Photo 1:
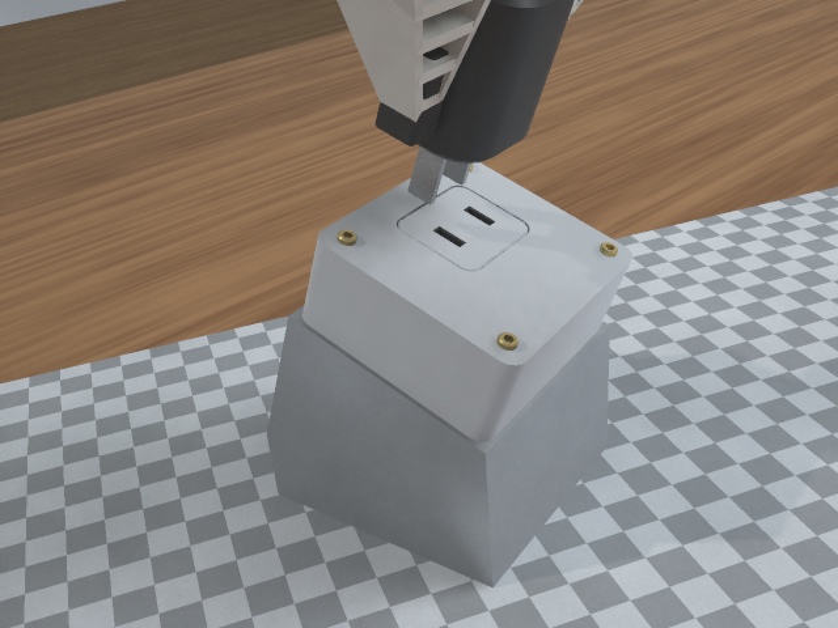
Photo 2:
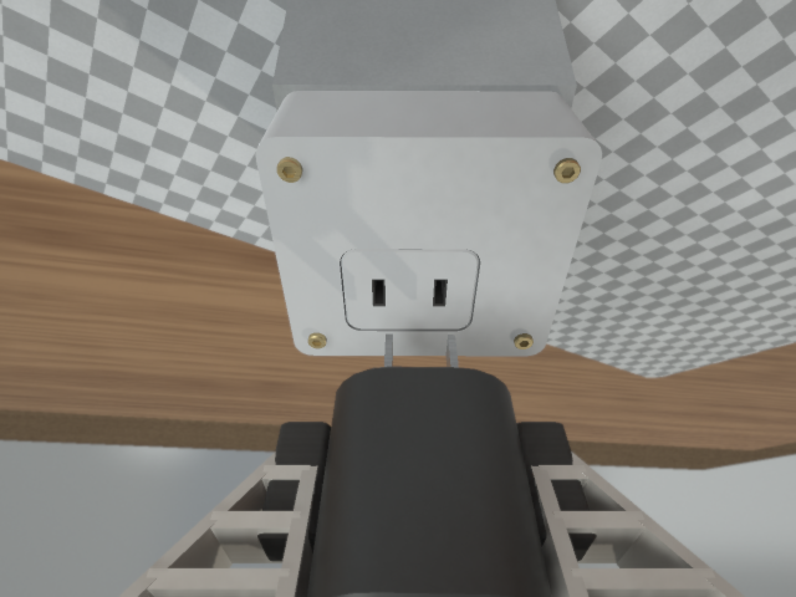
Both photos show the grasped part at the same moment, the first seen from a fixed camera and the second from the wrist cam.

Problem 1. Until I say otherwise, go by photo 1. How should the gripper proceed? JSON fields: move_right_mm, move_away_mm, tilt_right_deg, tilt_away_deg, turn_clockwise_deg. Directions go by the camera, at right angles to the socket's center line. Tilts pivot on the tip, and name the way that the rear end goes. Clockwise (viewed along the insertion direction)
{"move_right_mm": 8.6, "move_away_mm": -1.5, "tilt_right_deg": 0, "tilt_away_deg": -1, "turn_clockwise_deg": 0}
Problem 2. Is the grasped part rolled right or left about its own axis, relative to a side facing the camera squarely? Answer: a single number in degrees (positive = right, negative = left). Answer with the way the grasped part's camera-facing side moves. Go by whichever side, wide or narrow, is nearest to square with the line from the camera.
-26
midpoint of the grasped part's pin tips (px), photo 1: (436, 188)
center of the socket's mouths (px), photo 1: (464, 226)
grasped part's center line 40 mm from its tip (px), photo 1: (485, 21)
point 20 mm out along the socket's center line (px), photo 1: (488, 151)
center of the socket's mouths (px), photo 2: (409, 293)
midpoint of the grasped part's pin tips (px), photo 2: (419, 343)
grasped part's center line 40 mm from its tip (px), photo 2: (425, 545)
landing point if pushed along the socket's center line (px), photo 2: (418, 322)
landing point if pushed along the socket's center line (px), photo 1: (429, 211)
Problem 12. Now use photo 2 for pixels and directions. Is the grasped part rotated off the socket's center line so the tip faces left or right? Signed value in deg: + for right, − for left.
1
